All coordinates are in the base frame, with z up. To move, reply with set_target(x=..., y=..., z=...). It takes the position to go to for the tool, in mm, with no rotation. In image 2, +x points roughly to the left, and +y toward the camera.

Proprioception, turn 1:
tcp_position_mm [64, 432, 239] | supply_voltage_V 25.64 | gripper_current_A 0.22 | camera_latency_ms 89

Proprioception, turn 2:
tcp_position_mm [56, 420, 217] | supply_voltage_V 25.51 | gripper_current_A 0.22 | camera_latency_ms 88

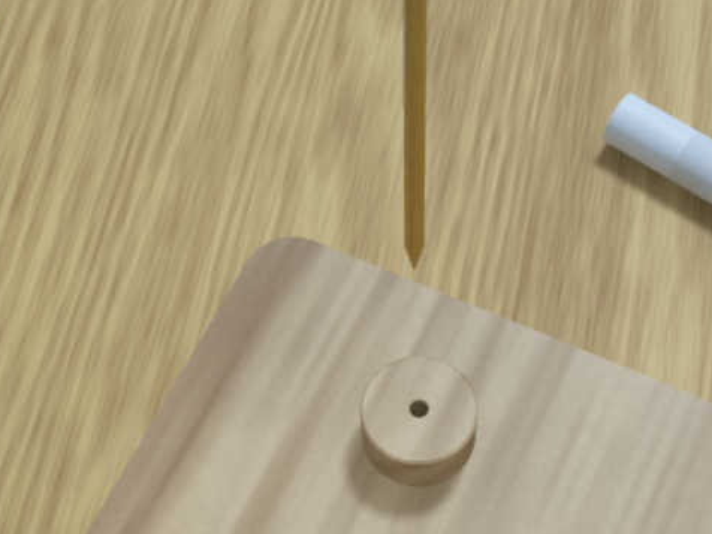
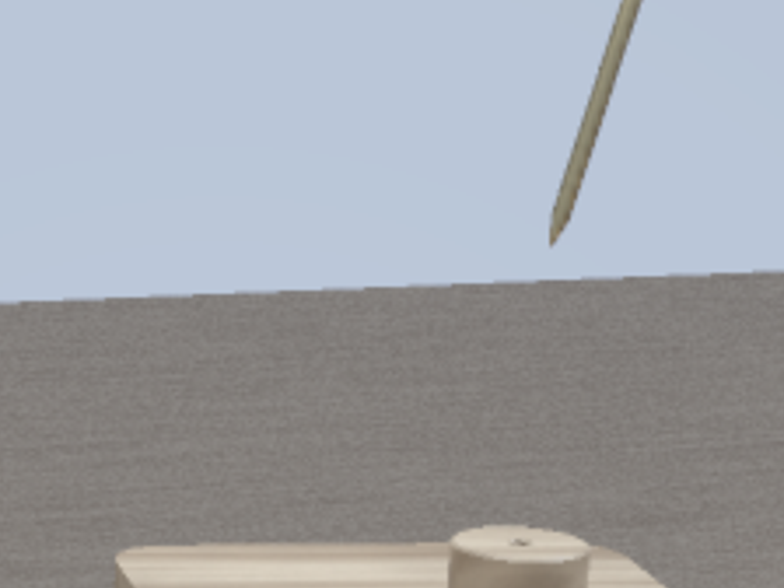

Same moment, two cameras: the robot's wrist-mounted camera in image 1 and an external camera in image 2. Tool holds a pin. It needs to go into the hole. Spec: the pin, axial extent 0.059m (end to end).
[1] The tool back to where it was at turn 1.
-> set_target(x=64, y=432, z=239)
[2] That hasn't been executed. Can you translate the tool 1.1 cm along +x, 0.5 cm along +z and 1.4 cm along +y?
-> set_target(x=67, y=434, z=222)
